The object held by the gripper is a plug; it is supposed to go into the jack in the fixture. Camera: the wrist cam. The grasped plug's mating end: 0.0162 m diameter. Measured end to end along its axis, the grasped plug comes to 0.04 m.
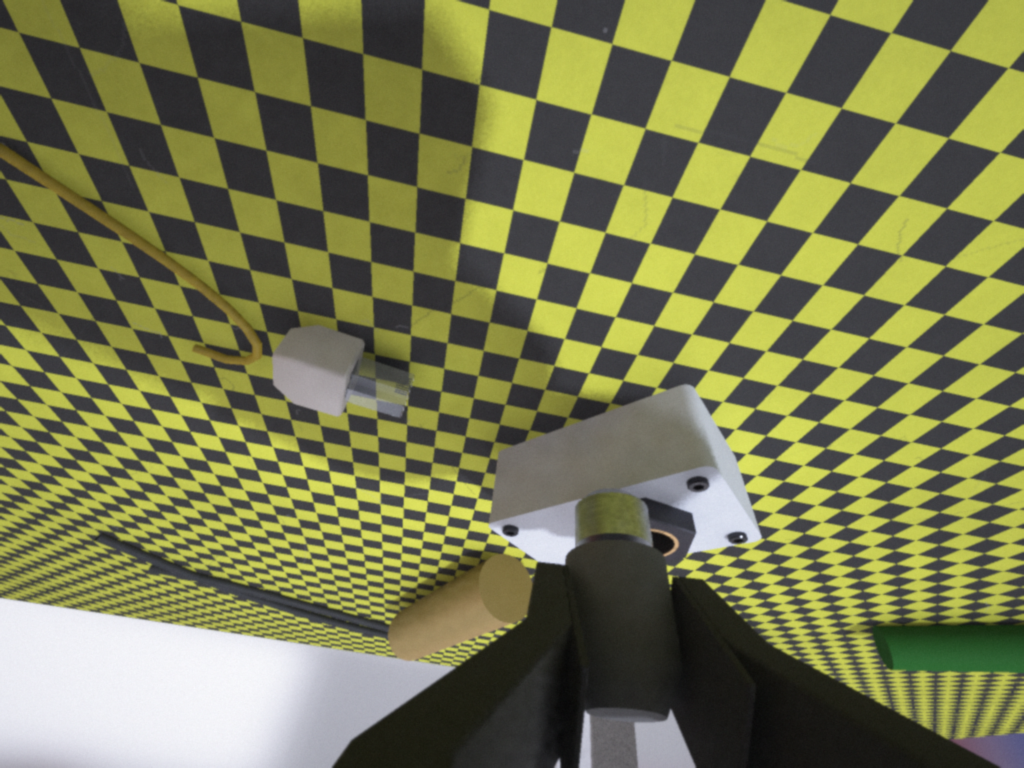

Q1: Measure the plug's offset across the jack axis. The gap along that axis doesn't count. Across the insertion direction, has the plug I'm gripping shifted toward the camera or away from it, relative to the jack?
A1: It has shifted toward the camera.
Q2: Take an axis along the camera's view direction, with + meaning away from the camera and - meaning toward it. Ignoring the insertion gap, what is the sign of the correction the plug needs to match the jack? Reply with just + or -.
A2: +
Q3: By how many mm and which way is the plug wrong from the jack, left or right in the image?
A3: 7 mm left
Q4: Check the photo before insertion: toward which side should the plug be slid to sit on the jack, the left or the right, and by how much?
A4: The right, 7 mm
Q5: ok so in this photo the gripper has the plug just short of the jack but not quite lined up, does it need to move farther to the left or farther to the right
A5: farther to the right
